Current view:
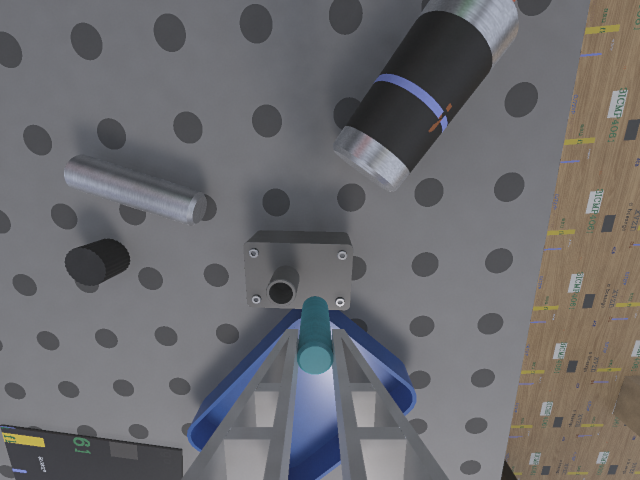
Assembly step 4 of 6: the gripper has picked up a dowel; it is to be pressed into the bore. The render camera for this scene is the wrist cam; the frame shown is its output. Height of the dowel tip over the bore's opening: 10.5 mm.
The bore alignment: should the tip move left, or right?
Left
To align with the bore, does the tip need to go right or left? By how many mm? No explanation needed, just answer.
Left, 15.8 mm
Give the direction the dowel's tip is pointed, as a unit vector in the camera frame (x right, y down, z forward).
[0.00, -0.19, 0.98]
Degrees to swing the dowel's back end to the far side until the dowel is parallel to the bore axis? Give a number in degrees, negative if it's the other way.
5
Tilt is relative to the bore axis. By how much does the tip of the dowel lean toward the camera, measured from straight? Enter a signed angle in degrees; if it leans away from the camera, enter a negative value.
-5°
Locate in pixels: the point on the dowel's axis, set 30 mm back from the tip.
(315, 352)
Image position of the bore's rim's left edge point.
(269, 291)
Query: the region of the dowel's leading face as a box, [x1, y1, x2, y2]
[304, 297, 325, 317]
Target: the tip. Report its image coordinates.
(315, 307)
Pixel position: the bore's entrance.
(280, 293)
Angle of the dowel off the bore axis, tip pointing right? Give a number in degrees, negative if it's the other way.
-1
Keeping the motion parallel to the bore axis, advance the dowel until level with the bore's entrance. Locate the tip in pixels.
(316, 295)
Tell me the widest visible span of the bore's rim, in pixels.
24 px
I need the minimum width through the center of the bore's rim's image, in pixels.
21 px
